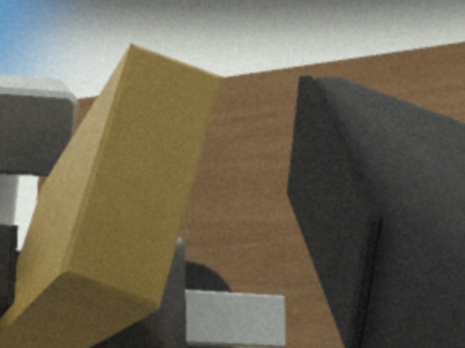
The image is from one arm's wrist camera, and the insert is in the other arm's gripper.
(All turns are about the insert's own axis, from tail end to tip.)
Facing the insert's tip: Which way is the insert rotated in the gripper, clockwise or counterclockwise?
clockwise
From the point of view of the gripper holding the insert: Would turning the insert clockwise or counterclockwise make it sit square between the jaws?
clockwise
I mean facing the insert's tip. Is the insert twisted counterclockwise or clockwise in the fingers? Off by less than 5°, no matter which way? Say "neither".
clockwise
